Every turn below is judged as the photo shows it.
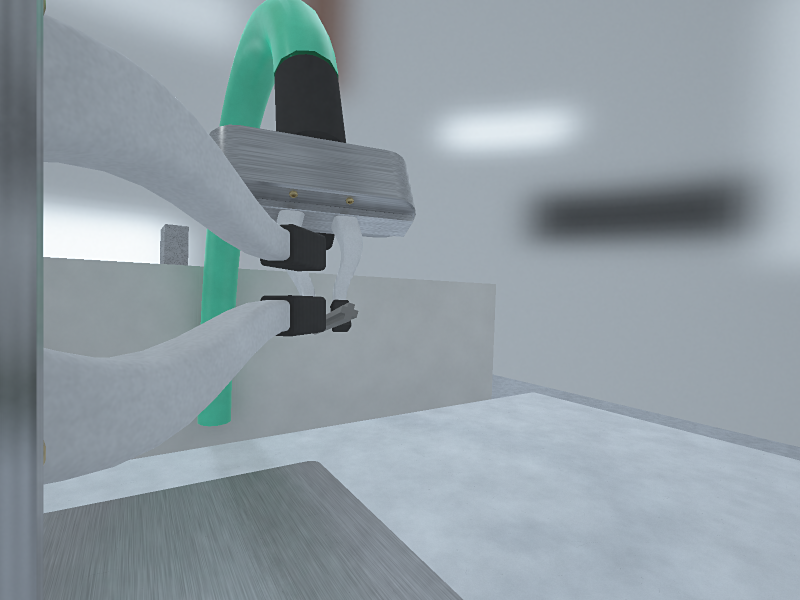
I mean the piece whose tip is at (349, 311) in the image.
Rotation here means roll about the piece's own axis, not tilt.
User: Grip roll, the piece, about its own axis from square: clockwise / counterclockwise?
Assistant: Clockwise
